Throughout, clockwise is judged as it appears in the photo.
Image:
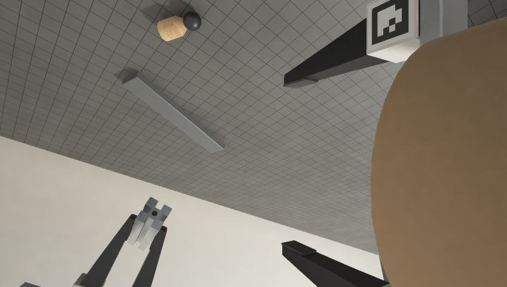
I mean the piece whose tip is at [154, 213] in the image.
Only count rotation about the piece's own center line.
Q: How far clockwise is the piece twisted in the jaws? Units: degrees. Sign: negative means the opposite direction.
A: +7

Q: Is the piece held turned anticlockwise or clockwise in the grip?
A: Clockwise

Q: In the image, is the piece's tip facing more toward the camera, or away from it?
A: Toward
